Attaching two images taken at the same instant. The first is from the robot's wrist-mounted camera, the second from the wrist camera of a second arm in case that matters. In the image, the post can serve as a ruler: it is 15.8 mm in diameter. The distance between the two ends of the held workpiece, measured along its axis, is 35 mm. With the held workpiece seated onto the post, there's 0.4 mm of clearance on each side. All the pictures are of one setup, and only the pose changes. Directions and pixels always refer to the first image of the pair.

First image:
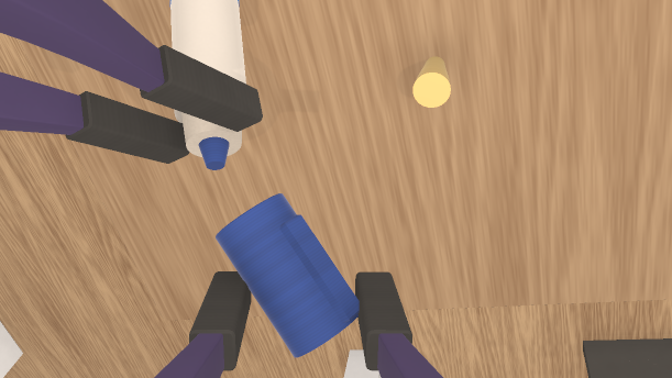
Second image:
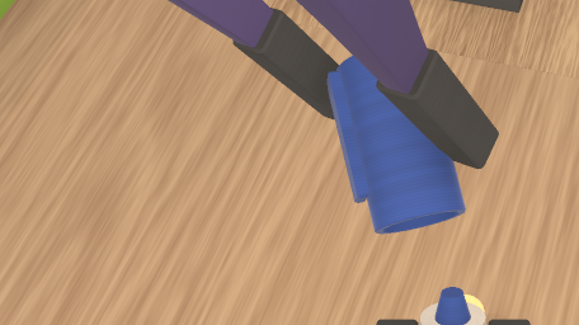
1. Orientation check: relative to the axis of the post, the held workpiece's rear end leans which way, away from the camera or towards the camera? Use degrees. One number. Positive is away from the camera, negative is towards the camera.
+16

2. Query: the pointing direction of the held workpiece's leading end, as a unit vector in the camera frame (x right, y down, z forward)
[-0.56, -0.83, 0.05]

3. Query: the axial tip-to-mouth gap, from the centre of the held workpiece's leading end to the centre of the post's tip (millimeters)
14.7 mm

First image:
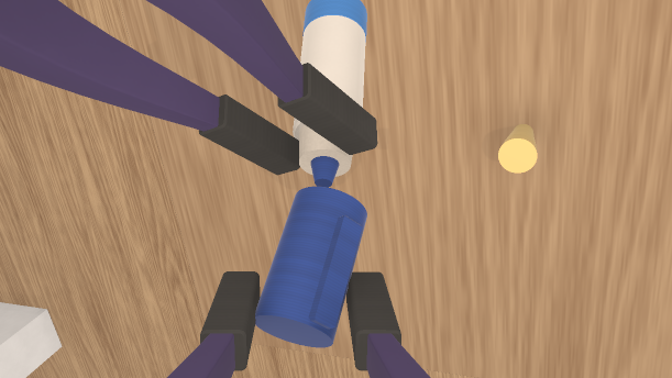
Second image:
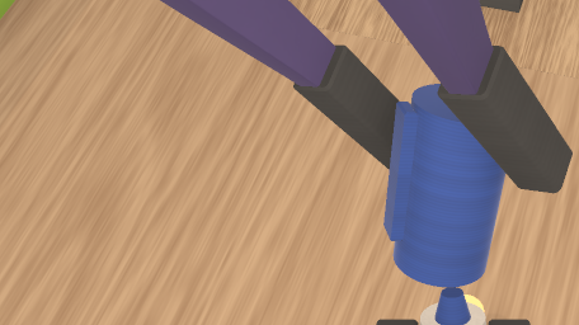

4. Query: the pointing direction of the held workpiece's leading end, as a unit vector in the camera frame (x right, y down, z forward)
[0.27, -0.85, 0.46]

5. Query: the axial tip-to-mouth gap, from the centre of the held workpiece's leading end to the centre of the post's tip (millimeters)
7.2 mm

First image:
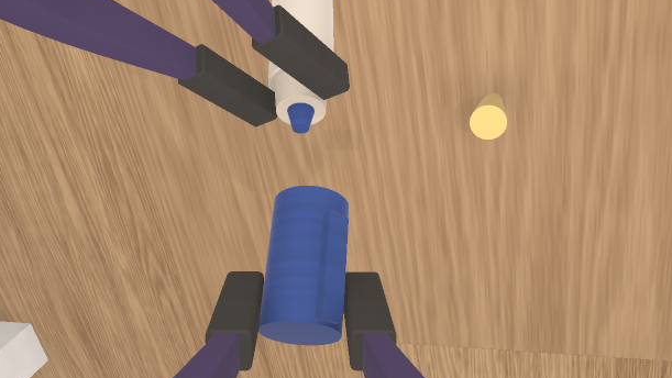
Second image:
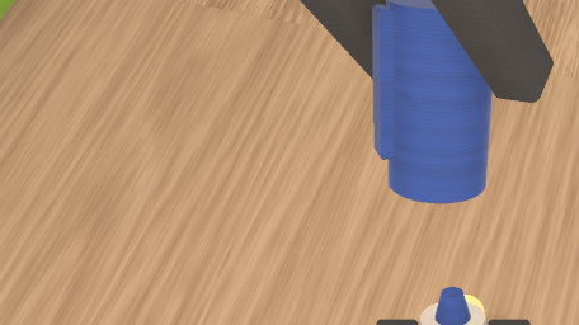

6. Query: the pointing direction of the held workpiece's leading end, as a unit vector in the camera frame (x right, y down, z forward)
[0.07, -0.88, 0.47]

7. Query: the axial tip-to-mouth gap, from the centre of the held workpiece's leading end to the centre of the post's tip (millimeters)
23.8 mm

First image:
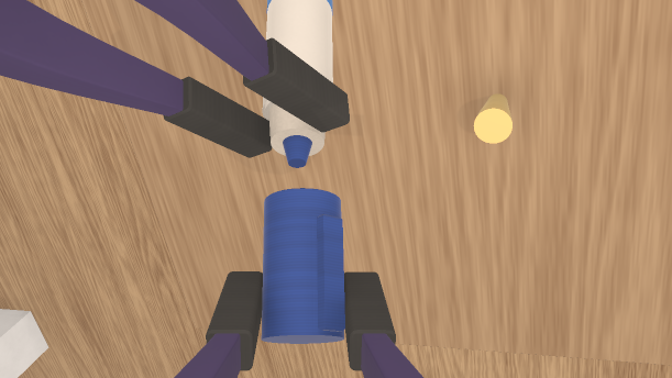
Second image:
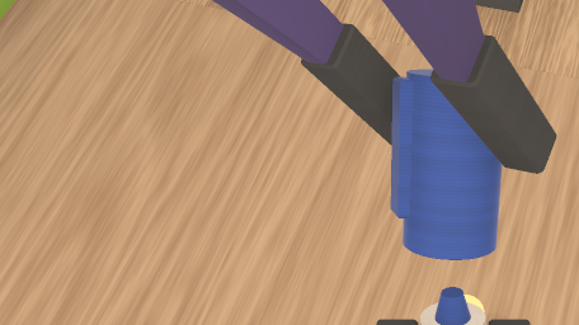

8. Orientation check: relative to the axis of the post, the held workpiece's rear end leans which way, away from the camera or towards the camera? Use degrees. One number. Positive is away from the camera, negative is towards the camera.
+8

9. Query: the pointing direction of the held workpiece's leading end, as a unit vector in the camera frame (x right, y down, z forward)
[-0.01, -0.95, 0.32]

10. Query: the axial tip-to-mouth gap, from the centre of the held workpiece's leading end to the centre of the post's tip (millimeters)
10.2 mm

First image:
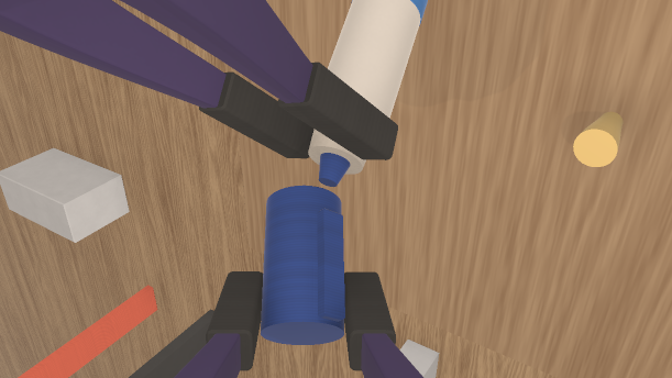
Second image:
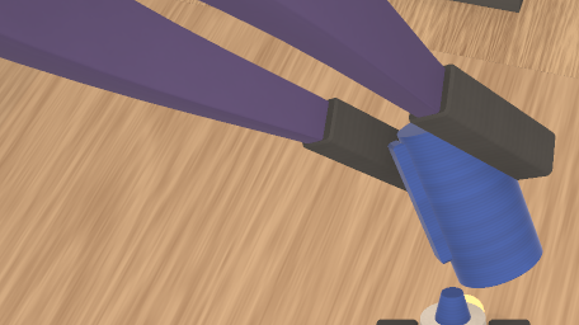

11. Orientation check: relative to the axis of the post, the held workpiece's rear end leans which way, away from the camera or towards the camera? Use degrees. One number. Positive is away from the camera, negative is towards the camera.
-11

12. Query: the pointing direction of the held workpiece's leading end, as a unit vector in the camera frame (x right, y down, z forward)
[-0.01, -0.88, 0.47]

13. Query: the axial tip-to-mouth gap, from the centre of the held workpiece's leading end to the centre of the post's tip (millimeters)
3.4 mm

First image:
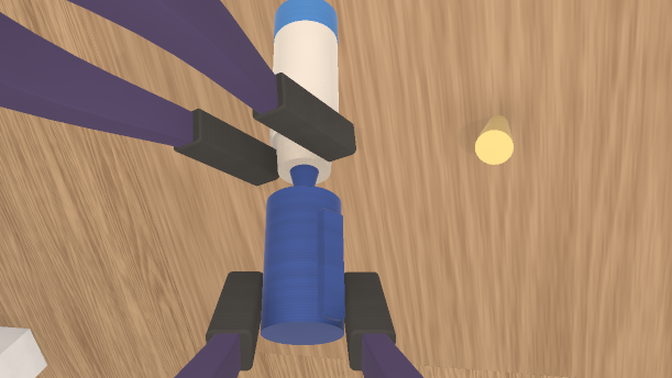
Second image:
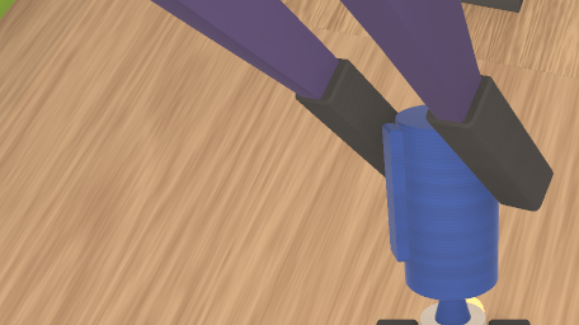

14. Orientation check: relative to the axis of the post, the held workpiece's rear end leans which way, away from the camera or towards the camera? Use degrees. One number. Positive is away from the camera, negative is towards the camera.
0

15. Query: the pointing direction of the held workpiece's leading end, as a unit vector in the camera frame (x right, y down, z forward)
[-0.01, -0.88, 0.47]

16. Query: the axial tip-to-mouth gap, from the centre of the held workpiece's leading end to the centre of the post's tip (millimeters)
3.5 mm
